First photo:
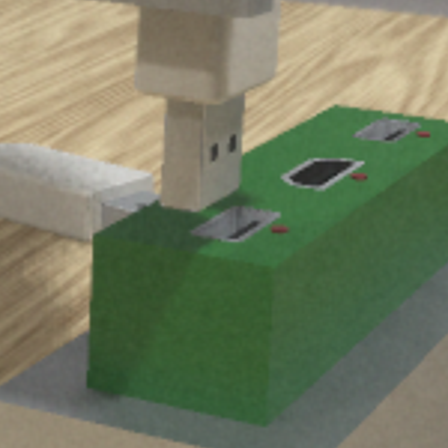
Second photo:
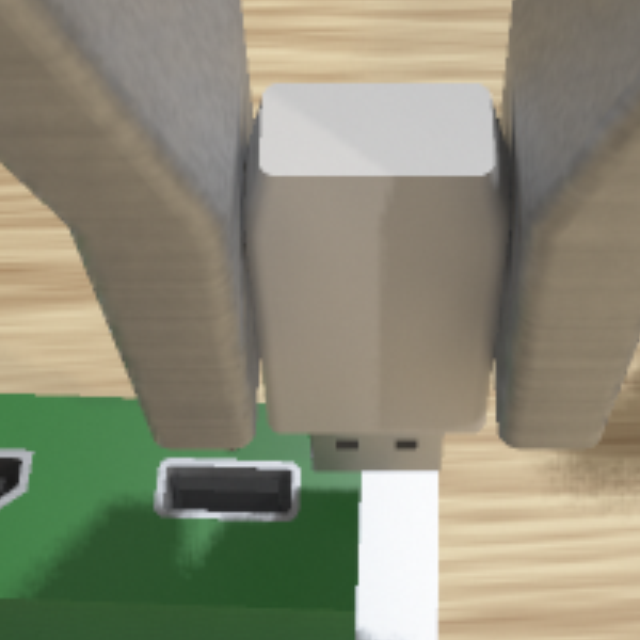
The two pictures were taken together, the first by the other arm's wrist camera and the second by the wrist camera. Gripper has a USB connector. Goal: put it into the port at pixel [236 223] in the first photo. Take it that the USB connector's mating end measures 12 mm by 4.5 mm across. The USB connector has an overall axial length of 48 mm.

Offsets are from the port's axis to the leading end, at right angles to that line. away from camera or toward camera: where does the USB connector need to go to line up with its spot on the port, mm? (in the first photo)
away from camera, 13.6 mm
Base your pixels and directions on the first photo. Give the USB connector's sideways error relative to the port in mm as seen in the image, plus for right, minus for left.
-4.1 mm
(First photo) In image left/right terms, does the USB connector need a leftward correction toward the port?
No
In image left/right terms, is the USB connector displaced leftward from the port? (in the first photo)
Yes
